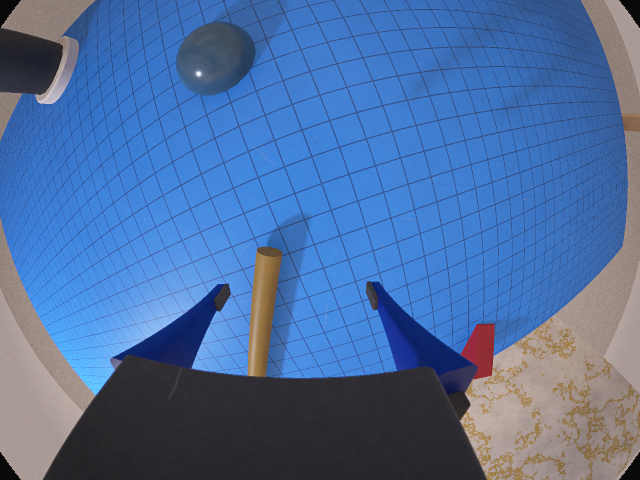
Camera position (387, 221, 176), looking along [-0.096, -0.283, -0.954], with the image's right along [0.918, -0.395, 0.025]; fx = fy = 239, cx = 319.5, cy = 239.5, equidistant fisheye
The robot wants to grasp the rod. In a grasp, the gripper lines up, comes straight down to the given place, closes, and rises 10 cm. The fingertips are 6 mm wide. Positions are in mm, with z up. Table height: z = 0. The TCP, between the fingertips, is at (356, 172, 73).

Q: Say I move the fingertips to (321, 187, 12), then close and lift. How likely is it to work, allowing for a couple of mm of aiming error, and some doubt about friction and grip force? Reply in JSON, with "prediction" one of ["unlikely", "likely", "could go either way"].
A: {"prediction": "unlikely"}

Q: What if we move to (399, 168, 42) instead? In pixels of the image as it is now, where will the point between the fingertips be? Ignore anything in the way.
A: (368, 242)

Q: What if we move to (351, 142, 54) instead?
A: (313, 314)

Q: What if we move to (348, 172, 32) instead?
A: (289, 262)
